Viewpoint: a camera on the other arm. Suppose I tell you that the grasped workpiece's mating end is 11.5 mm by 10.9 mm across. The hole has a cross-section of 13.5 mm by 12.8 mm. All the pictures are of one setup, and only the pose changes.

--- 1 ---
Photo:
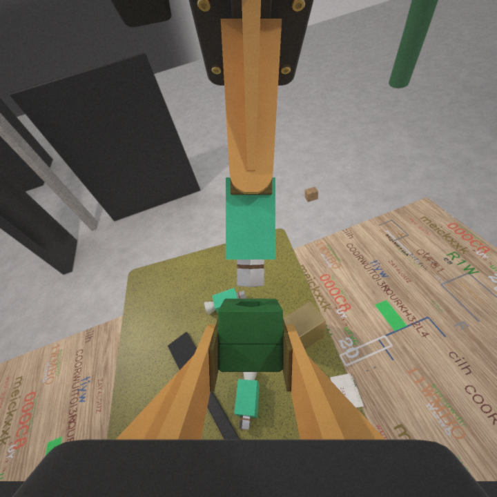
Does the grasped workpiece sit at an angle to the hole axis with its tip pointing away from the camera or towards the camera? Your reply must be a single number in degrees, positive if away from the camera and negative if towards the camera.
0
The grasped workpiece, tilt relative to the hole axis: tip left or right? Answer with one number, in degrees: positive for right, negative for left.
0
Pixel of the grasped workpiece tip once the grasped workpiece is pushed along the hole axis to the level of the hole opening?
(250, 303)

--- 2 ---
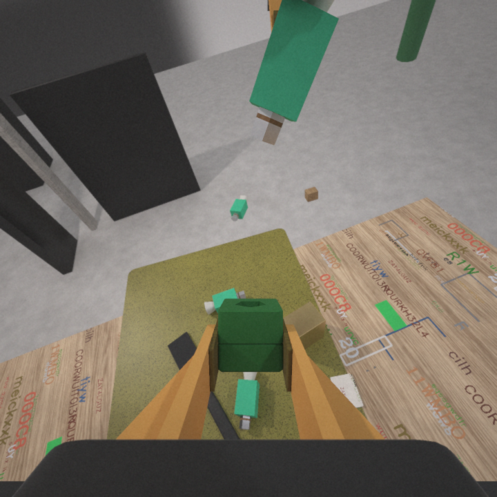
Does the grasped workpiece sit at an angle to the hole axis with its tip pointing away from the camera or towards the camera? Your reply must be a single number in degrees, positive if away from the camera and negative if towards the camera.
28
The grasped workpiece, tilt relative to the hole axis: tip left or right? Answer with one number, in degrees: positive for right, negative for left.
-21
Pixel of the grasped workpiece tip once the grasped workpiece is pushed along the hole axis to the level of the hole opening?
(262, 303)

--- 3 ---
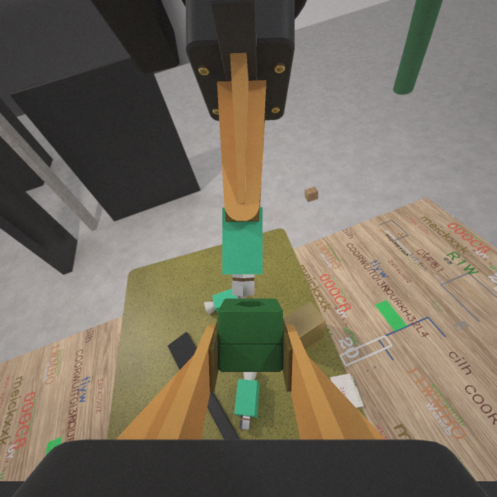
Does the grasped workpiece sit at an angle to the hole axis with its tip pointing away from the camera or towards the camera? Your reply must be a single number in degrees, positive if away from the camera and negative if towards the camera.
0
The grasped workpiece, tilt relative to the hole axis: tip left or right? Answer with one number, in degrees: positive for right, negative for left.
0
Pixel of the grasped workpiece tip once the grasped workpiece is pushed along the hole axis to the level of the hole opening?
(243, 294)

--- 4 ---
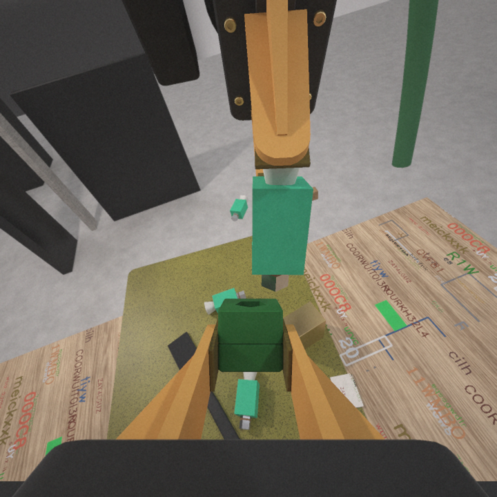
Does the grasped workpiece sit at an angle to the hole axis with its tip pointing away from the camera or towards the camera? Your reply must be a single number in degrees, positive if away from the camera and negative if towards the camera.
27
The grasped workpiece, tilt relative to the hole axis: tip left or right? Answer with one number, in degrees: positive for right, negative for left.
-1
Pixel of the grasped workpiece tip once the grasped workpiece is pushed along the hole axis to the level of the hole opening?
(274, 303)

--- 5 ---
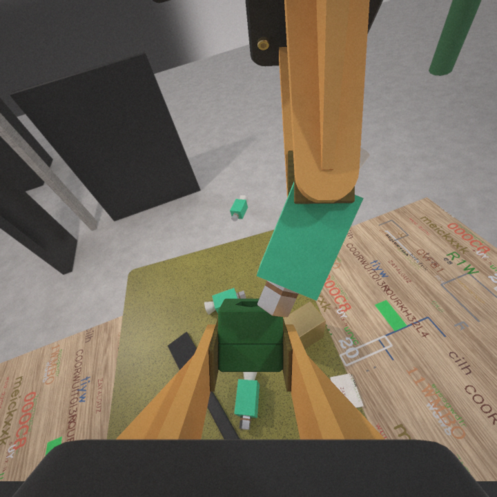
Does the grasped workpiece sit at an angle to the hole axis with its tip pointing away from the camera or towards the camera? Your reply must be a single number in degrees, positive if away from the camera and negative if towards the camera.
9
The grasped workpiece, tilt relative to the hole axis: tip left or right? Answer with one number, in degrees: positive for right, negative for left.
-22
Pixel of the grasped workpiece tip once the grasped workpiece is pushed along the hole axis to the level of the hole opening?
(272, 316)

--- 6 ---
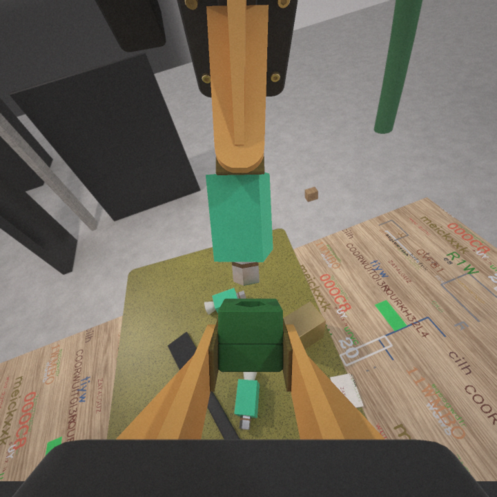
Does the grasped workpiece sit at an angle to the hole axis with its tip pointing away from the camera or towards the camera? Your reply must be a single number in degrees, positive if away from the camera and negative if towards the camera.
13
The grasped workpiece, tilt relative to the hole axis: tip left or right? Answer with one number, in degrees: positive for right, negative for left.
4
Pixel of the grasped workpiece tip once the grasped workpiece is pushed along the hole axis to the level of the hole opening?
(247, 304)

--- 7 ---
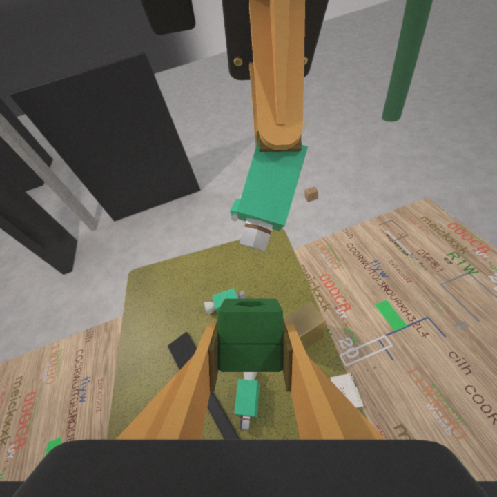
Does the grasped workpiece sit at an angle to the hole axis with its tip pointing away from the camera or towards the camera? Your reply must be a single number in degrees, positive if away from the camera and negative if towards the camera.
-1
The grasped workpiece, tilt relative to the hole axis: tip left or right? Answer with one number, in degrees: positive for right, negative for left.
-16
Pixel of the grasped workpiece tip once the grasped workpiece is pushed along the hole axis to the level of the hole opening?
(252, 304)
